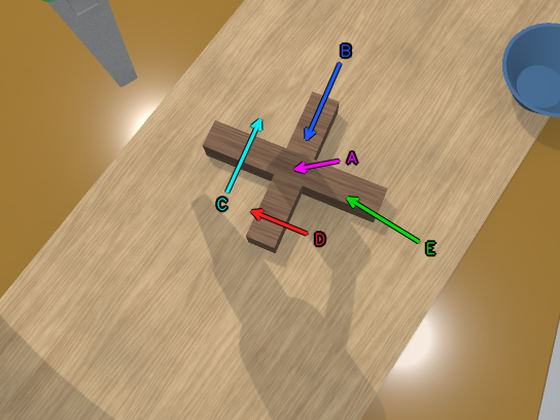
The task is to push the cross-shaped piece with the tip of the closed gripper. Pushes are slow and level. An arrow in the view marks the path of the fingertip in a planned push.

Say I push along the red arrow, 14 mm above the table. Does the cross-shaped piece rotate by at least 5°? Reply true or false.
true
